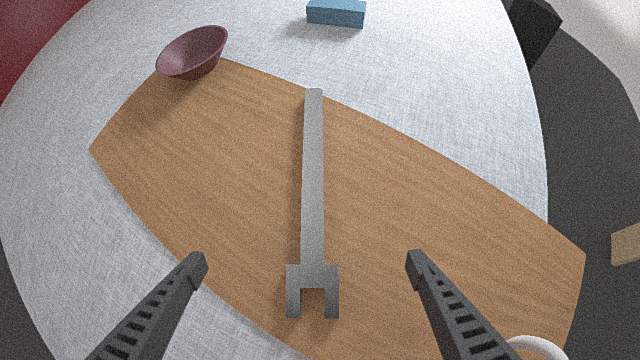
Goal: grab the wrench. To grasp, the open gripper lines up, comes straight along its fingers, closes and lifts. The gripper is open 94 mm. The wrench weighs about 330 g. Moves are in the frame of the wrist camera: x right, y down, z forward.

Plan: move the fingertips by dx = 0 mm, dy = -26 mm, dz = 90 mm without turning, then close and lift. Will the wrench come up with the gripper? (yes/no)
yes

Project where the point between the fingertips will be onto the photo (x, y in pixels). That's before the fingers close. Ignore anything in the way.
[310, 193]
